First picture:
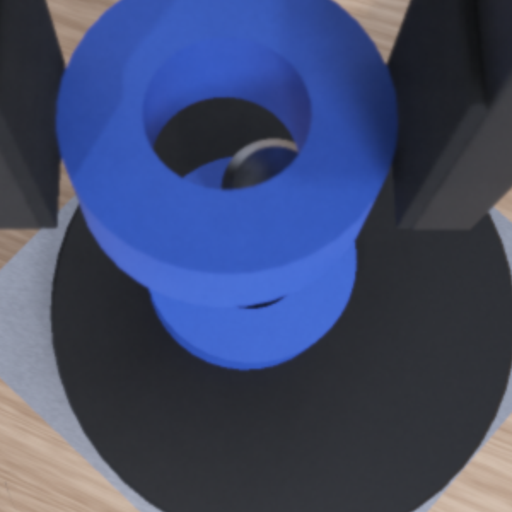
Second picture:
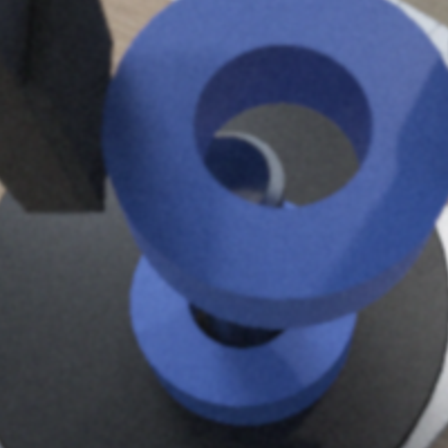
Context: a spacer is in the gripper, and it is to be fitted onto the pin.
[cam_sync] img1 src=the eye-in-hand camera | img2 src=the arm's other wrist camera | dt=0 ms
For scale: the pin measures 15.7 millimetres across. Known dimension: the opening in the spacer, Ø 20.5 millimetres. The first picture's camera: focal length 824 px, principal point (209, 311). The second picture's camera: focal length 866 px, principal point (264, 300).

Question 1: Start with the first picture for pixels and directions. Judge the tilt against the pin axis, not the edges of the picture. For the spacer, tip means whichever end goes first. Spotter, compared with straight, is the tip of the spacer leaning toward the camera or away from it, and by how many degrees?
Toward the camera, 5°

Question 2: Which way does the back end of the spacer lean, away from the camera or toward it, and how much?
Away from the camera, 5 degrees.

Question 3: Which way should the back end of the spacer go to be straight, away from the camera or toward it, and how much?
Toward the camera, 5 degrees.

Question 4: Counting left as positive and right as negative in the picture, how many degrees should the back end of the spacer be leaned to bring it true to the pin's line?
-3°

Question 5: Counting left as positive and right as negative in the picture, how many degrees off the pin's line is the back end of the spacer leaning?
3°

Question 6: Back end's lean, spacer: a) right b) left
b

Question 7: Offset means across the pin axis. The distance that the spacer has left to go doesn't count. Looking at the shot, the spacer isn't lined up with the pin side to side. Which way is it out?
Left
